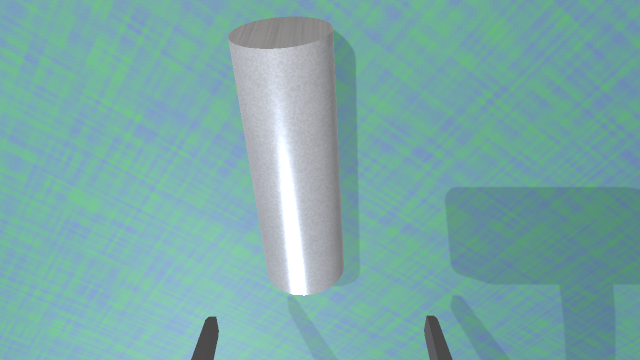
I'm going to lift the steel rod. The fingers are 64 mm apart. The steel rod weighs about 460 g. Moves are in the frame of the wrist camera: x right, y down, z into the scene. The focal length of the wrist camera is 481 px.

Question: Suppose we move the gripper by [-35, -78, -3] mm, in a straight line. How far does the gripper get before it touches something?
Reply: About 68 mm

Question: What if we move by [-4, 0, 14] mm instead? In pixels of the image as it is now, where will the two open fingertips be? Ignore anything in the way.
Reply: [215, 311] and [404, 310]

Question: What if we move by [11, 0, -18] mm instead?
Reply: [244, 343] and [481, 342]

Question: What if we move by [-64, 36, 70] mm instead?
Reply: [108, 357] and [249, 357]

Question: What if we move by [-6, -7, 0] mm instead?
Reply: [197, 299] and [404, 298]
